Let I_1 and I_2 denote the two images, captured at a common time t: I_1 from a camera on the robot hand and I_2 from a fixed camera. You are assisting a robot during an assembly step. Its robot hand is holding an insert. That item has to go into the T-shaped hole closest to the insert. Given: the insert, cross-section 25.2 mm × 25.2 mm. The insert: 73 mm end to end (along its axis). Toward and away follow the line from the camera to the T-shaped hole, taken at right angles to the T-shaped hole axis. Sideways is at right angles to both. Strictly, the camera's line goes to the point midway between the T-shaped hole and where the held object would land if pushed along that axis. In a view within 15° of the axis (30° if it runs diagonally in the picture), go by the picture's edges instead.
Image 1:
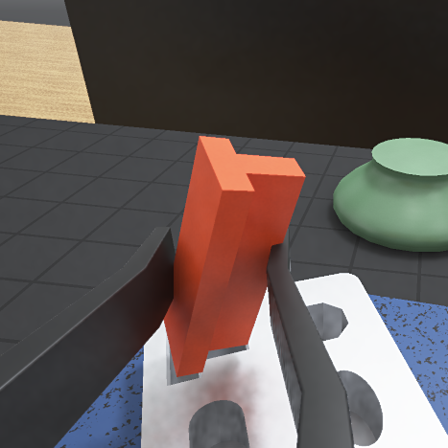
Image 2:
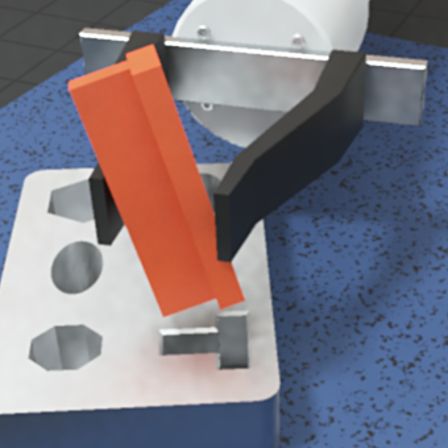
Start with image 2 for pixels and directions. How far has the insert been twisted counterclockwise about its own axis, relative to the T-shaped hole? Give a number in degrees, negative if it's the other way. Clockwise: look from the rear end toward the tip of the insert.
8
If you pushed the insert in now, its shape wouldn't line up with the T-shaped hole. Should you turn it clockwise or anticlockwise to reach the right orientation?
Turn it clockwise.
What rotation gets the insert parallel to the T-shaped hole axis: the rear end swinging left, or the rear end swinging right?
right
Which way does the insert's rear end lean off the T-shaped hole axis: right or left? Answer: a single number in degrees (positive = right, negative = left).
-16
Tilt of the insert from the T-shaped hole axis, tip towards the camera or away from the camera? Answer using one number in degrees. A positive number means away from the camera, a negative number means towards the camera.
-10
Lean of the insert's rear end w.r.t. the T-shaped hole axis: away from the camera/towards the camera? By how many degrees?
away, 10 degrees
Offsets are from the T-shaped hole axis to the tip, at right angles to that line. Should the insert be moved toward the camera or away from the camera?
toward the camera
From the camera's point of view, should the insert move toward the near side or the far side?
Toward the near side.
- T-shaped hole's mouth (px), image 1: (207, 346)
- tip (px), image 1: (208, 339)
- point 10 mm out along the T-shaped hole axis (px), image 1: (204, 326)
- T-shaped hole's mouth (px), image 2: (205, 340)
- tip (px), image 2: (200, 297)
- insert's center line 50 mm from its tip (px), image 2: (143, 148)
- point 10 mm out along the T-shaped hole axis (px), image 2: (203, 314)
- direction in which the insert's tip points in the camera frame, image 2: [0.29, 0.81, 0.51]
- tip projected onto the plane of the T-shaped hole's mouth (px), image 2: (202, 324)
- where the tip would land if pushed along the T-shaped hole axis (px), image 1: (212, 361)
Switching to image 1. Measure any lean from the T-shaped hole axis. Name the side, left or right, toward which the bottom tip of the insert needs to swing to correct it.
right
